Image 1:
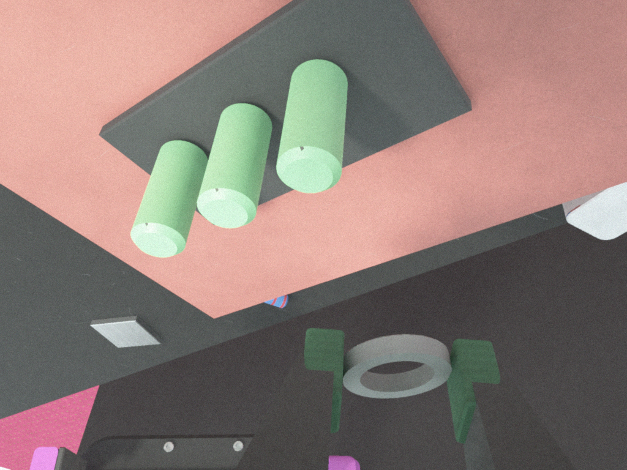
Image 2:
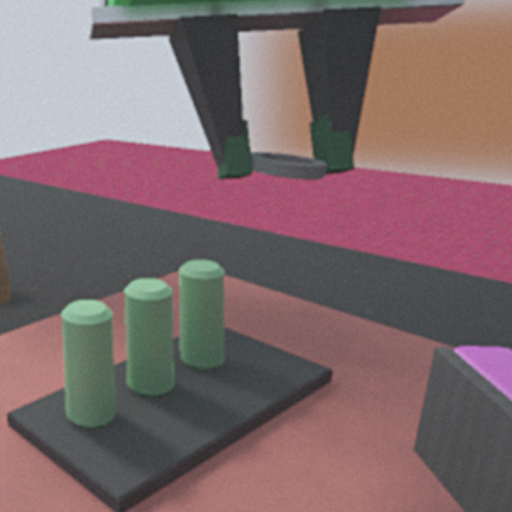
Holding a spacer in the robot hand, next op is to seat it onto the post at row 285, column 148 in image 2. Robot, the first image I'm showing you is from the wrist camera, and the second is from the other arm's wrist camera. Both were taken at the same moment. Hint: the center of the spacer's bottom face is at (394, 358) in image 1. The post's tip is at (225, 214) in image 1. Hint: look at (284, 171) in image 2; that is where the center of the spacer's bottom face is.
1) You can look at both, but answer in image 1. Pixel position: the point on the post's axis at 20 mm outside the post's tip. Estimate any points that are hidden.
(210, 277)
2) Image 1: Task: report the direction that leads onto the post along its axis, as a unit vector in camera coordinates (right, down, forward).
[0.07, -0.79, 0.61]
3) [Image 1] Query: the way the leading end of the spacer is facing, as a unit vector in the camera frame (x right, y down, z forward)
[-0.05, -0.79, 0.61]
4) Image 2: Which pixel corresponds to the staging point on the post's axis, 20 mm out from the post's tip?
(147, 227)
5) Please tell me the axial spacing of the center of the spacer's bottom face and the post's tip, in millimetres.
37.1 mm
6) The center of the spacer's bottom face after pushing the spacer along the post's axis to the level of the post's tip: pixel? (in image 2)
(282, 280)
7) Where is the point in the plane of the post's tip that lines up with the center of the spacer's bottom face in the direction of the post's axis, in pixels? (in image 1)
(393, 229)
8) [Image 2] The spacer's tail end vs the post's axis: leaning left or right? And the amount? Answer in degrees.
right, 7°
